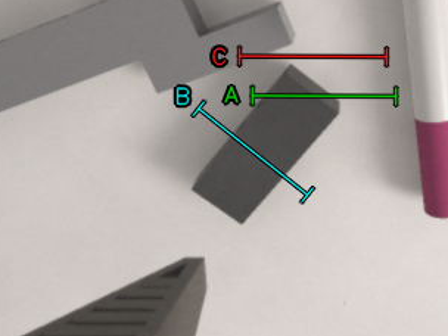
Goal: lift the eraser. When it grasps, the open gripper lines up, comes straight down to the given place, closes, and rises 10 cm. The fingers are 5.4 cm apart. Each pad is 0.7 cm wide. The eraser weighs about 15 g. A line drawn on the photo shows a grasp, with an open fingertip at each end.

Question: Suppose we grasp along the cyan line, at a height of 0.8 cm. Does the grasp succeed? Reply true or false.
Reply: true
